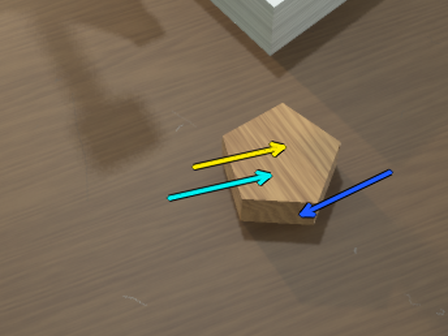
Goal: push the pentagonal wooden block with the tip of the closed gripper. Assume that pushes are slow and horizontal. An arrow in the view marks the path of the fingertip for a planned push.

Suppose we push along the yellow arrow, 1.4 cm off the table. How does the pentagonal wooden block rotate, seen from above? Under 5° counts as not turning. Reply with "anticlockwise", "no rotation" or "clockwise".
clockwise
